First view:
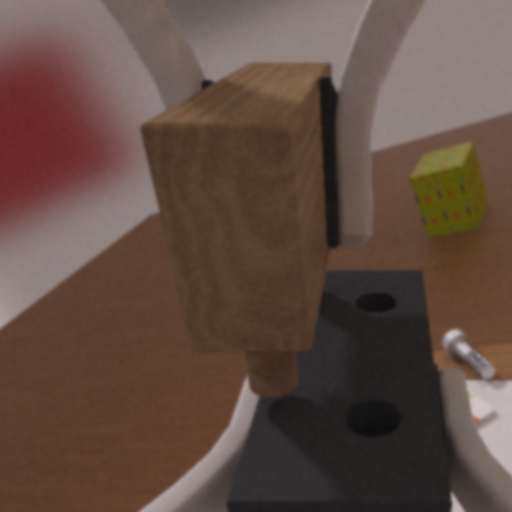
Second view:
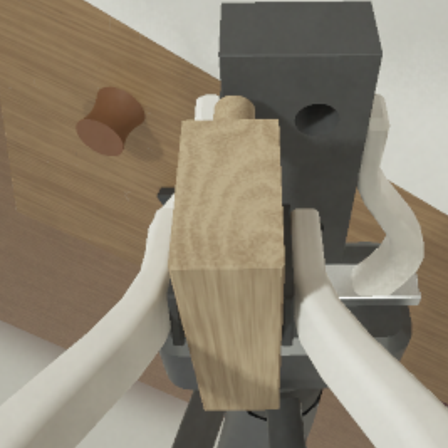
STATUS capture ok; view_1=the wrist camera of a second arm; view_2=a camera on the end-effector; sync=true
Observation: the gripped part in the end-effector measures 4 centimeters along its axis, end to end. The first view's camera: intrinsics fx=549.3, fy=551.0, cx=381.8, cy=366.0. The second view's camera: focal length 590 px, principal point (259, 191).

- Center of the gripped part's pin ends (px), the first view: (290, 325)
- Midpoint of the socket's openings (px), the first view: (374, 351)
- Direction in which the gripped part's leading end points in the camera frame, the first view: [0.00, 0.82, 0.57]
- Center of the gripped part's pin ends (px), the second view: (238, 173)
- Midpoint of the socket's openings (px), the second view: (310, 180)
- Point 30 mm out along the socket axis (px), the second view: (321, 303)
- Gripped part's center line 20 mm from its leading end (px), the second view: (237, 253)
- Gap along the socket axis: 2 mm
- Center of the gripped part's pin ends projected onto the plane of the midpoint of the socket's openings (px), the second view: (238, 165)
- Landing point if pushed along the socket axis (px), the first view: (291, 335)
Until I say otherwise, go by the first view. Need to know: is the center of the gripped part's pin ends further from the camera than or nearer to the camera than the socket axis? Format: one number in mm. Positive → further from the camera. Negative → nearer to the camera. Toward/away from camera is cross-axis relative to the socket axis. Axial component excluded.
7
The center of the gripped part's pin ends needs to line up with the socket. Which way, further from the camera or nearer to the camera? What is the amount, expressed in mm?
7 mm nearer
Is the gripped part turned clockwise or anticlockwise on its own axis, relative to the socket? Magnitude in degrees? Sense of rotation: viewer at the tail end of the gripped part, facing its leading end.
0°
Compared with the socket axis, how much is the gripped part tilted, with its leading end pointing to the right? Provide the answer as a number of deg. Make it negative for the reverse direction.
0
